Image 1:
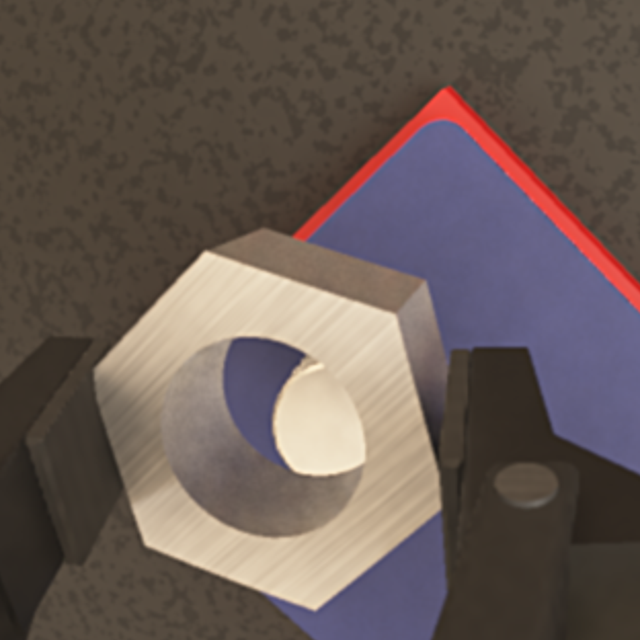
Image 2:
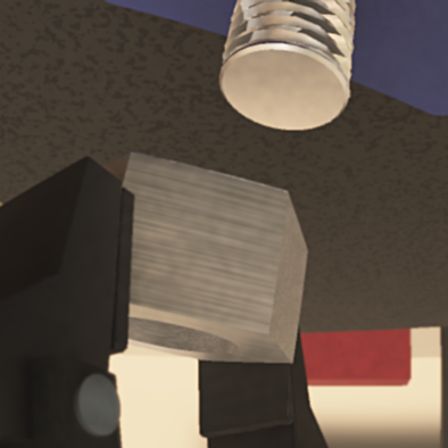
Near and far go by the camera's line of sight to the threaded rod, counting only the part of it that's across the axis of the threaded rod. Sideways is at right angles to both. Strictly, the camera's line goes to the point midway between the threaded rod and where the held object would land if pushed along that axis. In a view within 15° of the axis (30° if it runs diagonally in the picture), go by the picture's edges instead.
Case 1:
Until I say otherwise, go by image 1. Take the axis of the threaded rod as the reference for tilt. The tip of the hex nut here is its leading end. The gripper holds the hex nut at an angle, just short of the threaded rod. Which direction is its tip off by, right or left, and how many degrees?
Right, 3.4 degrees

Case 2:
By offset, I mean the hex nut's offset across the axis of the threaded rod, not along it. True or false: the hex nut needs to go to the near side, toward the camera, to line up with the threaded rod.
False

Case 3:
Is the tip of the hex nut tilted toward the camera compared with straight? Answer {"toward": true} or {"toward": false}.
{"toward": true}

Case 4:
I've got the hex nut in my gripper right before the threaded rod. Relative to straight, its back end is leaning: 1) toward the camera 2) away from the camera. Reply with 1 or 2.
2

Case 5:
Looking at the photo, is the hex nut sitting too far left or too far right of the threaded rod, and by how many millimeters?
Too far left, 6 mm
